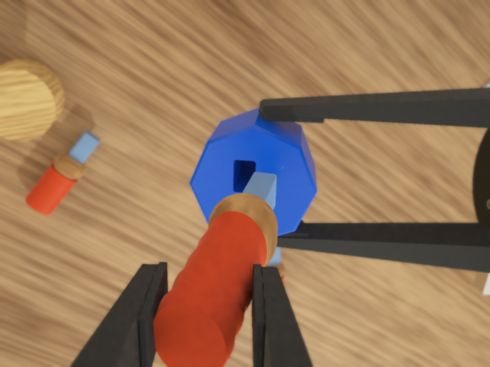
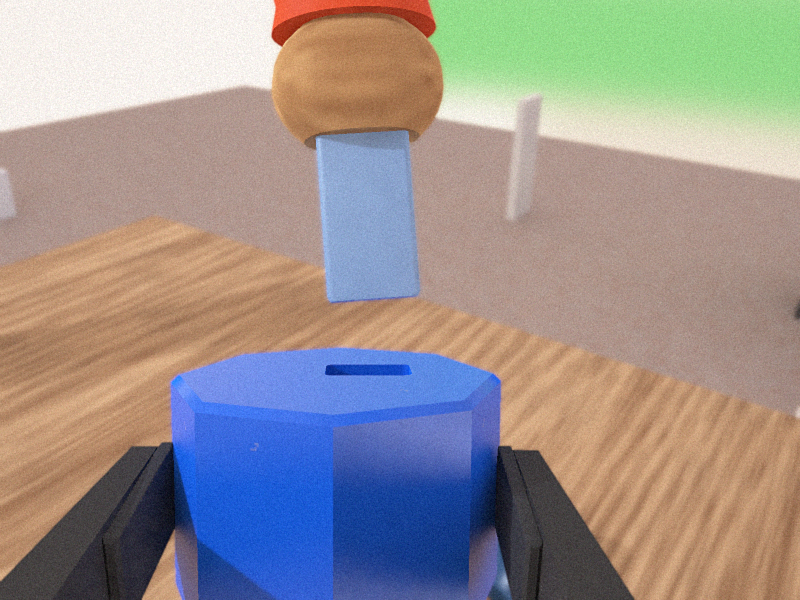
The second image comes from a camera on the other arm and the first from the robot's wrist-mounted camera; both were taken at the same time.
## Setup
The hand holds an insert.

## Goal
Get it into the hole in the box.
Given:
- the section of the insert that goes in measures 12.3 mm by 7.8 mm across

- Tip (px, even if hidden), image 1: (264, 188)
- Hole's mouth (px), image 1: (244, 176)
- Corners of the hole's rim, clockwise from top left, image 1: (233, 159), (256, 161), (254, 193), (232, 191)
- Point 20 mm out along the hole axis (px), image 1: (237, 198)
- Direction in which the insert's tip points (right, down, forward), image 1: [0.25, -0.43, 0.87]
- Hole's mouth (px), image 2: (368, 369)
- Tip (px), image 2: (373, 299)
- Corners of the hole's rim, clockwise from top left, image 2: (326, 364), (408, 364), (412, 375), (324, 375)
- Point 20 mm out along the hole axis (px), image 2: (368, 234)
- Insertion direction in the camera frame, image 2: [-0.01, 0.99, 0.11]
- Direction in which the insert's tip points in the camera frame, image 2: [0.07, 1.00, -0.03]
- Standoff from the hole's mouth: 11.3 mm
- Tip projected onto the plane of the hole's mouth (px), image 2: (373, 381)
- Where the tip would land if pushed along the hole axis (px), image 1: (267, 176)
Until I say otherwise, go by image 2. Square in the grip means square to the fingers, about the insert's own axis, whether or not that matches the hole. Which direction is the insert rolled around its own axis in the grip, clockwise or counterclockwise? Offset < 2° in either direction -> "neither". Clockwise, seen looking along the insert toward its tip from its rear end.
neither
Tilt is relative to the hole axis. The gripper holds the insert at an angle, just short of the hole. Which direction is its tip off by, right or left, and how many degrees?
Right, 4.4 degrees
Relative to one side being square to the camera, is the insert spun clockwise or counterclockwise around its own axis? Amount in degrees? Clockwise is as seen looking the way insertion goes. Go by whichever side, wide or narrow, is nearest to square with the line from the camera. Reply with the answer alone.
Counterclockwise, 1.2°
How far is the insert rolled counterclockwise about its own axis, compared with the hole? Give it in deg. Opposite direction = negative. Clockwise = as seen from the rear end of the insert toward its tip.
0.0
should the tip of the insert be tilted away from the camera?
yes
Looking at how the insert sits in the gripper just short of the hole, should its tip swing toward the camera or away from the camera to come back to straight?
Its tip should swing 7.8° away from the camera.
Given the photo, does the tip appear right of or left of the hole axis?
Right
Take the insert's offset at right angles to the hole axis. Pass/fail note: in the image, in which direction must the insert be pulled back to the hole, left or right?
Left
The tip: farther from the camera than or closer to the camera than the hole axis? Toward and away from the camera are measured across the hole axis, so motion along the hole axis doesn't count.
Closer
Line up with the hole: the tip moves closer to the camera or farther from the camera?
Farther
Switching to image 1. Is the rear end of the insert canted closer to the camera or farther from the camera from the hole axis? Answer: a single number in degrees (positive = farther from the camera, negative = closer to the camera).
5.9
